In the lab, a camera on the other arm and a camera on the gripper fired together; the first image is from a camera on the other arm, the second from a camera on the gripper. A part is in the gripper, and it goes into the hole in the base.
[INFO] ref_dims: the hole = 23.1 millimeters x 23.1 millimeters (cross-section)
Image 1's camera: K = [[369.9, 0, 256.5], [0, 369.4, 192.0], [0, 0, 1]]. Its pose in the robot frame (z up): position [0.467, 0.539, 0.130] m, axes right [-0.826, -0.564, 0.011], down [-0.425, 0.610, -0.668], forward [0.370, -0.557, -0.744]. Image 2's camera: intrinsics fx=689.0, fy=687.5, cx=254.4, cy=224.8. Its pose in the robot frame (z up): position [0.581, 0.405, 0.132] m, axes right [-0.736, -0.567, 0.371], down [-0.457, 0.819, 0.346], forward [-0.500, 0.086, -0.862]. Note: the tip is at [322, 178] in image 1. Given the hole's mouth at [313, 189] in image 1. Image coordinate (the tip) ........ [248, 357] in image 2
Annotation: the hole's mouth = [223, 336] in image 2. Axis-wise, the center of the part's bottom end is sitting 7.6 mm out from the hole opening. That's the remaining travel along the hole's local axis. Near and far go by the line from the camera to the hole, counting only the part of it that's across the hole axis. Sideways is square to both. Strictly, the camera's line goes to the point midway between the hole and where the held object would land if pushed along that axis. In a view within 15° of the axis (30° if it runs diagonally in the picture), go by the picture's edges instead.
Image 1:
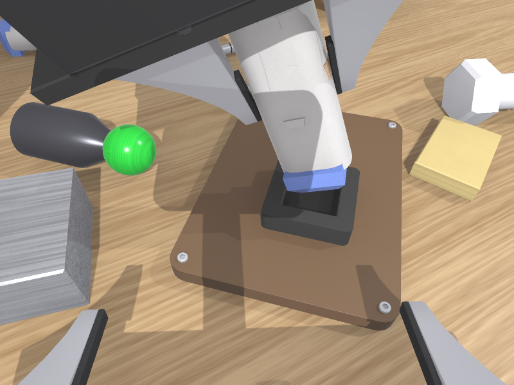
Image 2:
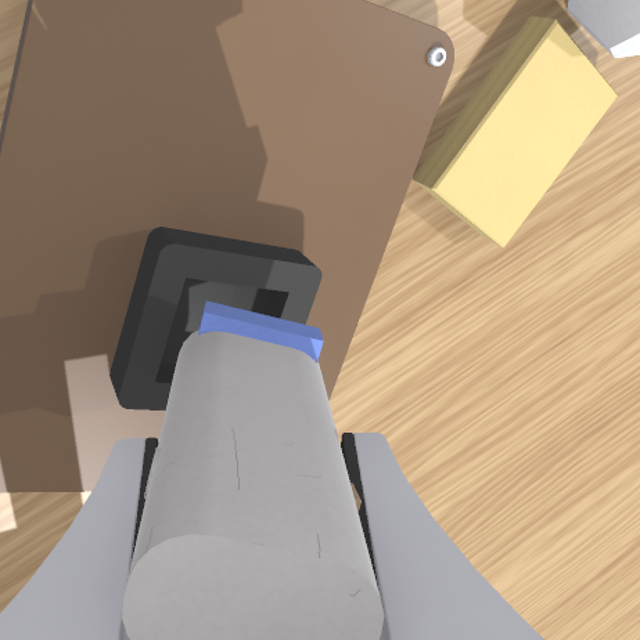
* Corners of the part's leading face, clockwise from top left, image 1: [307, 169], [341, 164], [338, 189], [301, 192]
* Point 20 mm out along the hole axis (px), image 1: [319, 153]
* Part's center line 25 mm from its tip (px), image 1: [305, 126]
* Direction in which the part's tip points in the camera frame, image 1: [0.35, 0.72, 0.60]
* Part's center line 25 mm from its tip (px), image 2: [249, 420]
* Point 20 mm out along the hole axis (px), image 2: [260, 390]
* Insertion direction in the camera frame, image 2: [-0.37, -0.35, 0.86]
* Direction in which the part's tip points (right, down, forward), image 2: [-0.02, -0.22, 0.98]
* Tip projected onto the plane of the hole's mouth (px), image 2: [234, 338]
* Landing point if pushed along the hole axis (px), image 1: [319, 191]
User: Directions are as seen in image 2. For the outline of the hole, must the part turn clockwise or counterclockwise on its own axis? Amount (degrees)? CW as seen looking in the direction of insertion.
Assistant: 2 degrees clockwise
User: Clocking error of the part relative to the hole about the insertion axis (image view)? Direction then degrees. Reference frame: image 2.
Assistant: CCW 2 deg
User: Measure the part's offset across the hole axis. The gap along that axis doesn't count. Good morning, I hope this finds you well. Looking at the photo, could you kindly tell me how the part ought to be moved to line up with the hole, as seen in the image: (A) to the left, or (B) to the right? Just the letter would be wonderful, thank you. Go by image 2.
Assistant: A
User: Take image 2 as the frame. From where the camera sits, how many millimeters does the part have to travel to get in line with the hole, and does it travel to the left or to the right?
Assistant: 1.7 mm, to the left
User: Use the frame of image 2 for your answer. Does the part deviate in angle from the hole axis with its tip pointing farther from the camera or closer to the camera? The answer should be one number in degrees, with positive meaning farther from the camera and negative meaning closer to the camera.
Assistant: 18
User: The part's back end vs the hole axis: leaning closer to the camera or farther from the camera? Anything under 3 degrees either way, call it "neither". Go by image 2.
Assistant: Closer
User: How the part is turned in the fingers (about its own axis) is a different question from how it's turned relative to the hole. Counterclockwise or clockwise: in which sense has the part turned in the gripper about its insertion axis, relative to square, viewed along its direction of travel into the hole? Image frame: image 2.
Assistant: Clockwise
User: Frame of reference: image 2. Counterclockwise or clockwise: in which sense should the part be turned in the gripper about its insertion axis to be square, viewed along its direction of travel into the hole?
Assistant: Counterclockwise
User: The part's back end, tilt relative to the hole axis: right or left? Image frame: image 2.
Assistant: Left
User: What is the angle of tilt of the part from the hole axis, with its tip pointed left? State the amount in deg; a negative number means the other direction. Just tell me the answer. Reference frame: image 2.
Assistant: -13
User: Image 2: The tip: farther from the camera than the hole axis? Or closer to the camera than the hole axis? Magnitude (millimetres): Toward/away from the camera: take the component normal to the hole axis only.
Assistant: 2.0 mm farther
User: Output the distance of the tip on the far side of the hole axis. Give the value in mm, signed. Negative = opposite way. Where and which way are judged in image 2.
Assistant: 2.0
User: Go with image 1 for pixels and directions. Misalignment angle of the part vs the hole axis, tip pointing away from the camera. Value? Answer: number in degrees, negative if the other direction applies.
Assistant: -3
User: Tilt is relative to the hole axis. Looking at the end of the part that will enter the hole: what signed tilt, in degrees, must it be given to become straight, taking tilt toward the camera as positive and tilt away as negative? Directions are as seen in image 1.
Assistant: -3°
